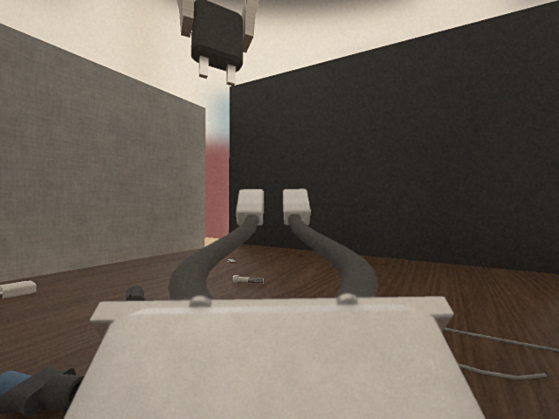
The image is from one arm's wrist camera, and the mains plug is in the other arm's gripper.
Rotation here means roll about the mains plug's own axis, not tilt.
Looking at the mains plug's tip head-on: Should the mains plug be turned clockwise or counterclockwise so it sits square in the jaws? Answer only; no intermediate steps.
counterclockwise

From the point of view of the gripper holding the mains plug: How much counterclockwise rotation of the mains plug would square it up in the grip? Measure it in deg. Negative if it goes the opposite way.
-3.8
